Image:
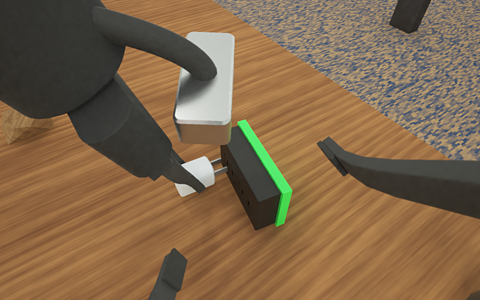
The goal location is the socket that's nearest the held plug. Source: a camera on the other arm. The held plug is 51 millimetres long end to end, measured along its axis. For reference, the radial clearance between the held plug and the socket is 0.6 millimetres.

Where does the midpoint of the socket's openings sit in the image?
(229, 168)
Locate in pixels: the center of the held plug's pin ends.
(224, 164)
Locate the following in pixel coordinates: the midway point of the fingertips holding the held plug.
(194, 179)
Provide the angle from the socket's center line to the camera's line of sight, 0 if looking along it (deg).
77
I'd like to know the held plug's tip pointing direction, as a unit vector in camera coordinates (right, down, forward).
[0.87, -0.33, 0.35]
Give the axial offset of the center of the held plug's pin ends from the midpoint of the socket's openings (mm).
2.8
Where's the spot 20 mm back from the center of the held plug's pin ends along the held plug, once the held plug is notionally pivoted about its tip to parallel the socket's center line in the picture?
(205, 170)
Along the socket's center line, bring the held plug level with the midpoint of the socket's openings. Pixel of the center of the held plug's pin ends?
(226, 163)
